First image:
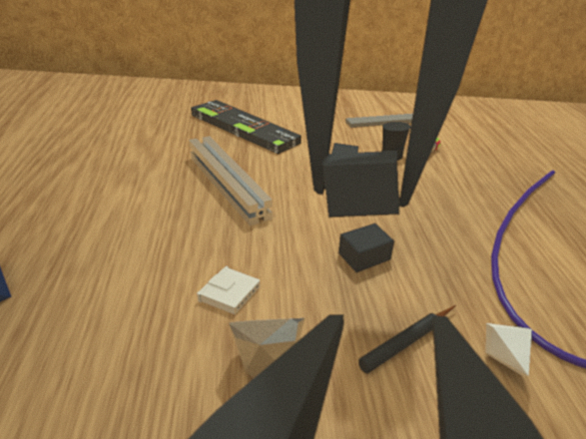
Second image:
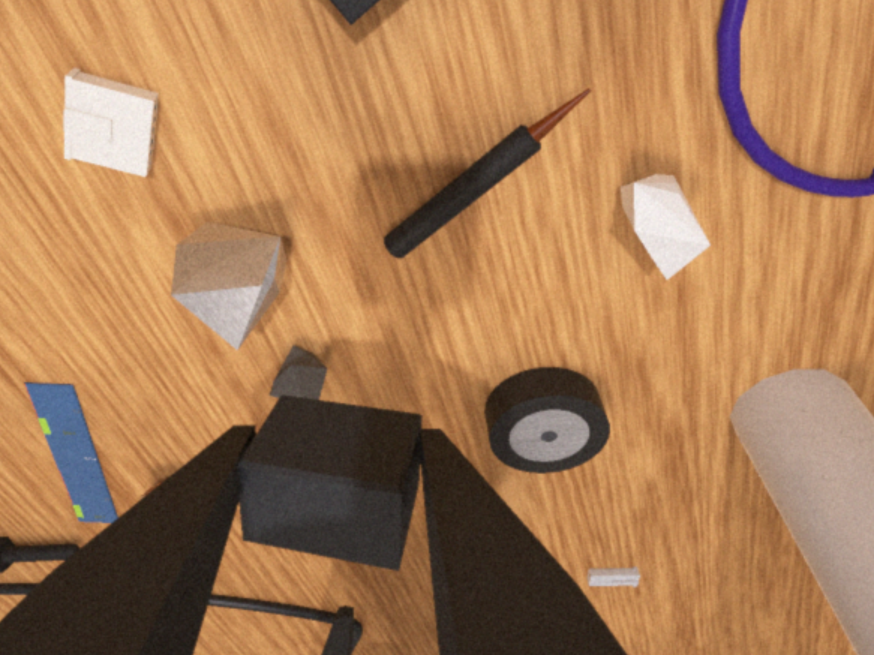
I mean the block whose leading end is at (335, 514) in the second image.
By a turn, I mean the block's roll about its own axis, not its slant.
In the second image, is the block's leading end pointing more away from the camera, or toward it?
Away

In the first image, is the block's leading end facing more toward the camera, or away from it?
Toward

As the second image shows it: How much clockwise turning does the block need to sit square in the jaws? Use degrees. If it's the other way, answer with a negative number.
-11.9
